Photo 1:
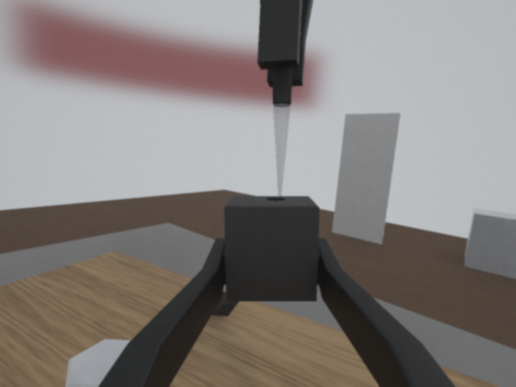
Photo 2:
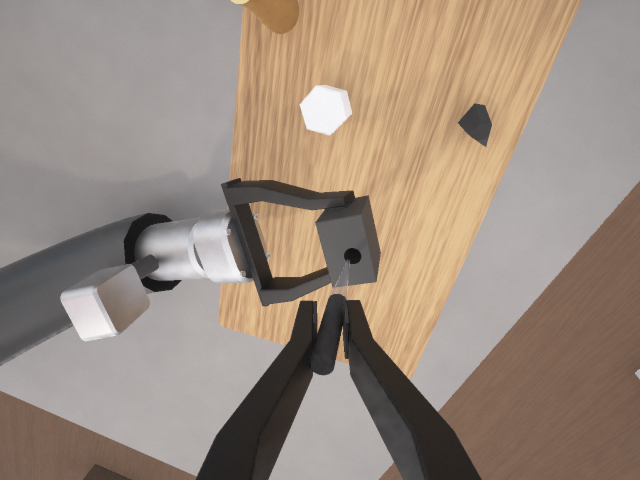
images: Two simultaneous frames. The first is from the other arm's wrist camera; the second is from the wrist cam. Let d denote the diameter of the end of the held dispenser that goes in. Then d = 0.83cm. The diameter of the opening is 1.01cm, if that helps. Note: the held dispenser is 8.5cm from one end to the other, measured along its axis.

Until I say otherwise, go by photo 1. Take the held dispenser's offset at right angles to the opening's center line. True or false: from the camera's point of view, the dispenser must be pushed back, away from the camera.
True
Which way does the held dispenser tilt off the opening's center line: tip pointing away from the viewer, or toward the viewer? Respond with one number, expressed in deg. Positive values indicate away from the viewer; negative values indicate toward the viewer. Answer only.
-2
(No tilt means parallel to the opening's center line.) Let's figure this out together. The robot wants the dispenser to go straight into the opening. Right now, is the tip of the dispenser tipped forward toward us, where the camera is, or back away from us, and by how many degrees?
Forward toward us, 2 degrees.
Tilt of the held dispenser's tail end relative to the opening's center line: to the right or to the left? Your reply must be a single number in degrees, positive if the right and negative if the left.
1
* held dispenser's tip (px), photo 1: x=279, y=196
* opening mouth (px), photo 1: x=275, y=199
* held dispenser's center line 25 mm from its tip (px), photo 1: x=280, y=144
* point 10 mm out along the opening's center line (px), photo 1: x=276, y=179
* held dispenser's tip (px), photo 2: x=348, y=260
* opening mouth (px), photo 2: x=352, y=256
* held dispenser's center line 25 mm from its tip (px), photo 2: x=342, y=281
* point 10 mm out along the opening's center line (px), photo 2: x=350, y=263
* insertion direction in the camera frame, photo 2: [0.20, -0.34, 0.92]
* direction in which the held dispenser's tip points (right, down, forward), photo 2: [0.16, -0.35, 0.92]
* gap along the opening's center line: 1.8 mm
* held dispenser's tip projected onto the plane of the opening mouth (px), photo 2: x=348, y=259
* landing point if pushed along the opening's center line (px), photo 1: x=279, y=200
